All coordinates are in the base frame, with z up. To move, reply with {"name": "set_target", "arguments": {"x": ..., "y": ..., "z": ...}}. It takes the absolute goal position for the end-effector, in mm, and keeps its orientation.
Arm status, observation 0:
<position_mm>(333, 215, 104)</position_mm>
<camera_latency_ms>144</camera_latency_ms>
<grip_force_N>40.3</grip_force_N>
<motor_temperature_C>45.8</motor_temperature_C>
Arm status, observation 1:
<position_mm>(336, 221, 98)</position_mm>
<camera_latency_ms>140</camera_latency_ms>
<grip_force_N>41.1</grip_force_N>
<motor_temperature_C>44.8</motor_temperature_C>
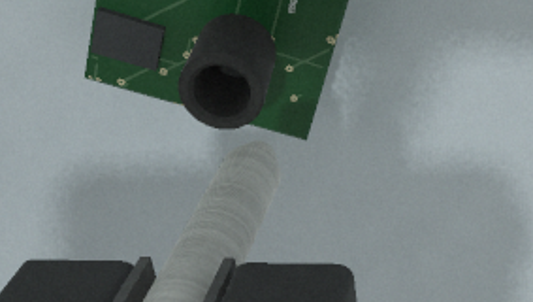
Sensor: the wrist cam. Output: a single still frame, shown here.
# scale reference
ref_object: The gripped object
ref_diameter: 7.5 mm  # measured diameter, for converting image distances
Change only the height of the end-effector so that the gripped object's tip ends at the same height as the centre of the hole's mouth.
{"name": "set_target", "arguments": {"x": 336, "y": 221, "z": 83}}
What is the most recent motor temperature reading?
44.8 C
